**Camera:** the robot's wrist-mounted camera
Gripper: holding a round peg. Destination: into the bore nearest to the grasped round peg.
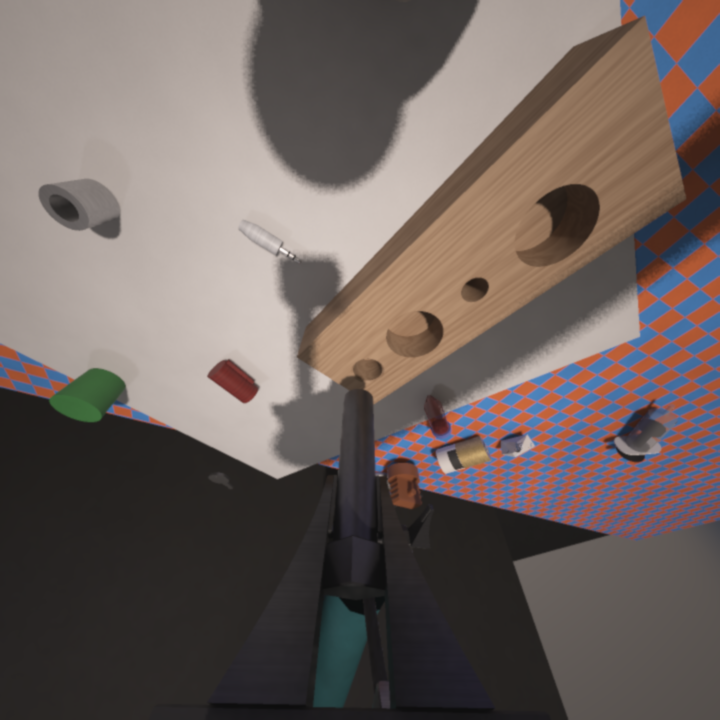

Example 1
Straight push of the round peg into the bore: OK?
No. Shift the round peg 5.7 mm right. Then push it straight in.
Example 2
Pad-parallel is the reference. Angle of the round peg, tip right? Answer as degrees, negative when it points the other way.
0
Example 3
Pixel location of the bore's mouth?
(367, 371)
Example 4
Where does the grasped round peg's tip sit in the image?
(358, 398)
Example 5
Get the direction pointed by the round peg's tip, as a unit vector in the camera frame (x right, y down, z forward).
[0.01, -0.65, 0.76]
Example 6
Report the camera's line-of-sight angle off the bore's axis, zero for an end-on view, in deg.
43°
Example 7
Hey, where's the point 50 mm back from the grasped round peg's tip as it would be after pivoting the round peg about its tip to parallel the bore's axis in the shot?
(356, 484)
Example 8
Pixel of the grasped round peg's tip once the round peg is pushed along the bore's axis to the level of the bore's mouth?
(359, 371)
